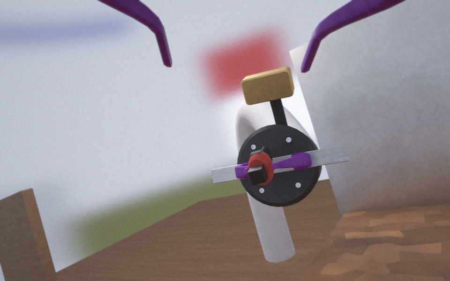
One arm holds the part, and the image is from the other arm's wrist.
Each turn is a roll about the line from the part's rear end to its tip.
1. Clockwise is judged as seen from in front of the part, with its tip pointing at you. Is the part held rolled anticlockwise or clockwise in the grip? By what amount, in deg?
4 deg anticlockwise

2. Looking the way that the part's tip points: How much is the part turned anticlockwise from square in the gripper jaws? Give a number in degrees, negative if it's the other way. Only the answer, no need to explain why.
-4
